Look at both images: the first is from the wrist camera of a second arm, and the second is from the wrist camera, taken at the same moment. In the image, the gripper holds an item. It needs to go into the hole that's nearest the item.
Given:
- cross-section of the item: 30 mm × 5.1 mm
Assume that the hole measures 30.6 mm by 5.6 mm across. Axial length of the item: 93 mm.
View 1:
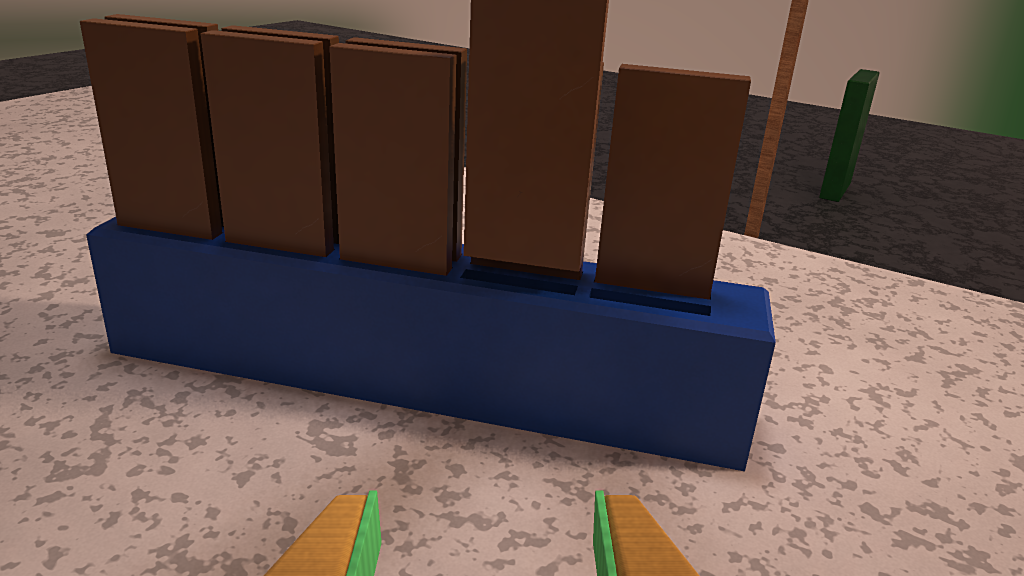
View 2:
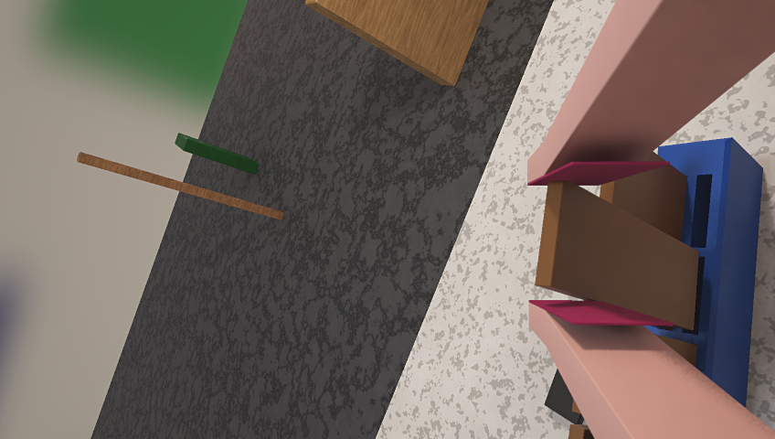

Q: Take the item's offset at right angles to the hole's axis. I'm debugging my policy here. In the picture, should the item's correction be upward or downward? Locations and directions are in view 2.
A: Downward
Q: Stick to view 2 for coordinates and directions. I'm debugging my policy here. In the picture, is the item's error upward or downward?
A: Upward
